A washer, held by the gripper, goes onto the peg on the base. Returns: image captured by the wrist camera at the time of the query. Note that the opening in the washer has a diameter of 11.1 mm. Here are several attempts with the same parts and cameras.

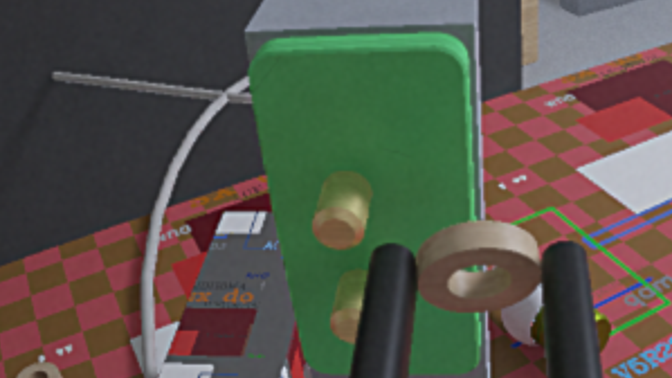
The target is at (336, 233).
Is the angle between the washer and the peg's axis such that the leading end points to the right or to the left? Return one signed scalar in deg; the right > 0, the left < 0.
-9
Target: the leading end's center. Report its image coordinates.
(476, 255)

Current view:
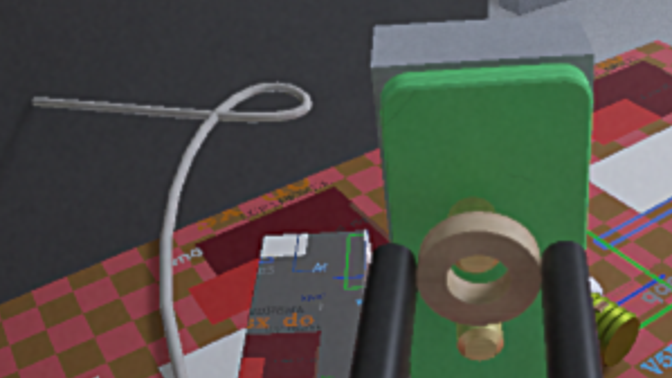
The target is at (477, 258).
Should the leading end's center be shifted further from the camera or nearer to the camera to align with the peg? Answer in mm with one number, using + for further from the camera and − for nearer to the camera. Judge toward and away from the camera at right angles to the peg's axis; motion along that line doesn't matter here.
7.8
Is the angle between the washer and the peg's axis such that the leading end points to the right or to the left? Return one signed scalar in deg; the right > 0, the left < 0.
5
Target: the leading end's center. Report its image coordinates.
(479, 260)

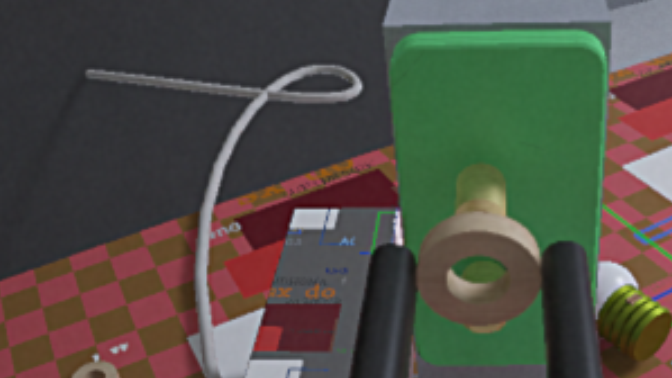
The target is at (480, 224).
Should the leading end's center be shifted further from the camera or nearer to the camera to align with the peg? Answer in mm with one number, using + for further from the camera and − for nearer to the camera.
0.0
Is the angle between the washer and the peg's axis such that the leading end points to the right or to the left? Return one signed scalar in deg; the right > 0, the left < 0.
0
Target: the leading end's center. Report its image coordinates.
(479, 260)

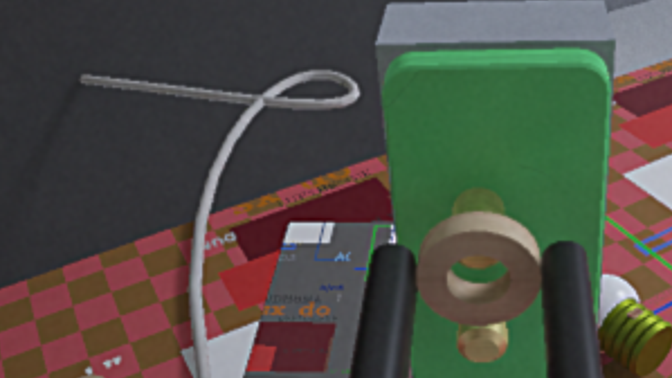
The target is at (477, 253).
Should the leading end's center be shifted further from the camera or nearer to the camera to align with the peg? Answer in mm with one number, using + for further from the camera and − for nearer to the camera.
0.0
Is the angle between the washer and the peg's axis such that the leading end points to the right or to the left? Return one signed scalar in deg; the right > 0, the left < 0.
0
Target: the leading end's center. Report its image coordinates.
(479, 260)

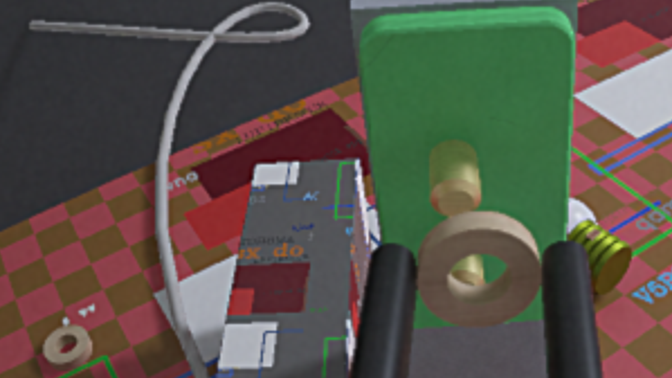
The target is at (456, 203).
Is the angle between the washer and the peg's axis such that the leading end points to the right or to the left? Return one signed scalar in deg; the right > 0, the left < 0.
-2
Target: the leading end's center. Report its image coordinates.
(477, 260)

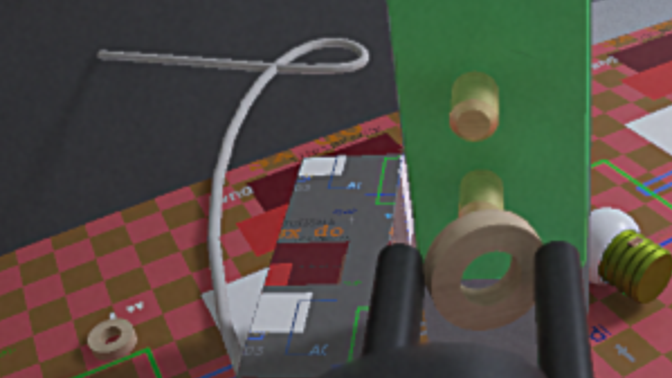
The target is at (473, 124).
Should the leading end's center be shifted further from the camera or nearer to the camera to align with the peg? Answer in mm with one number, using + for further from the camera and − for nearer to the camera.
-10.8
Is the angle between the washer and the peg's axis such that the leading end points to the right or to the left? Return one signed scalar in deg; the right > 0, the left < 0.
-18
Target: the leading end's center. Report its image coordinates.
(481, 262)

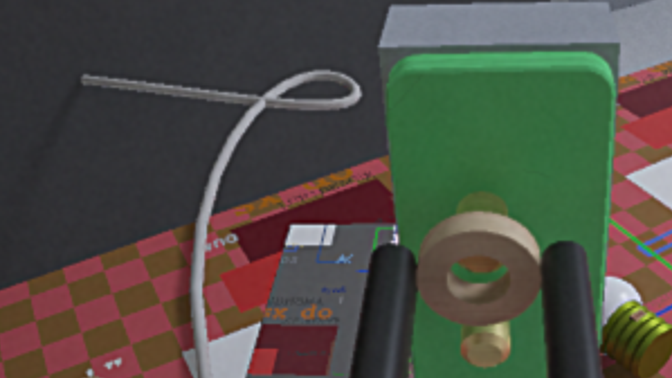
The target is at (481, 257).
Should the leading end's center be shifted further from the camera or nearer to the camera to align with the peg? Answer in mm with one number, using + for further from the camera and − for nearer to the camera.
0.0
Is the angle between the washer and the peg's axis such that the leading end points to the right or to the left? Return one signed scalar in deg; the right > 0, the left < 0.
0
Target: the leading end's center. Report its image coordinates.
(479, 260)
